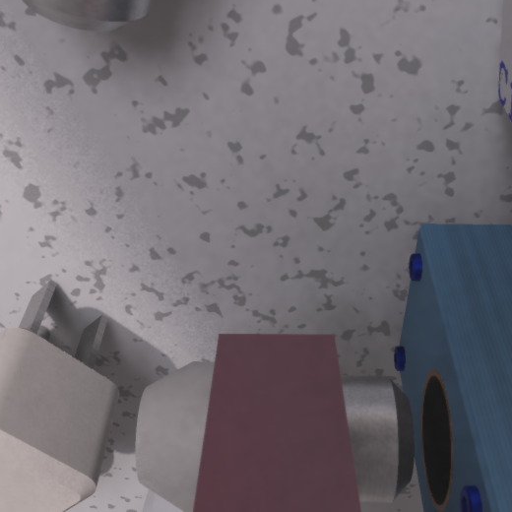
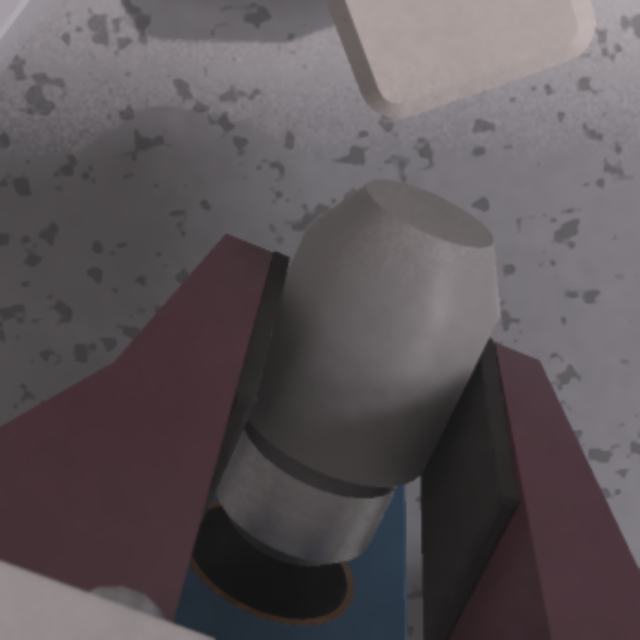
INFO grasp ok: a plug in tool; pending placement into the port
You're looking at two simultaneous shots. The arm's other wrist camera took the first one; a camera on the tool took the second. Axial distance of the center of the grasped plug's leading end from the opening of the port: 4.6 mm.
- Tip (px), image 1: (406, 438)
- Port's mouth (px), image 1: (435, 438)
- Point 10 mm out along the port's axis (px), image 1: (371, 437)
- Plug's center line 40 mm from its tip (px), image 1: (148, 434)
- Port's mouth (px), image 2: (268, 559)
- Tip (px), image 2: (284, 526)
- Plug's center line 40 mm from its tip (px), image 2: (428, 217)
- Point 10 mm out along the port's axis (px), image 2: (302, 486)
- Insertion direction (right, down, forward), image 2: [-0.40, 0.88, 0.23]
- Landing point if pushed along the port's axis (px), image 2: (268, 559)
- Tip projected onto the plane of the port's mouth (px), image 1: (435, 438)
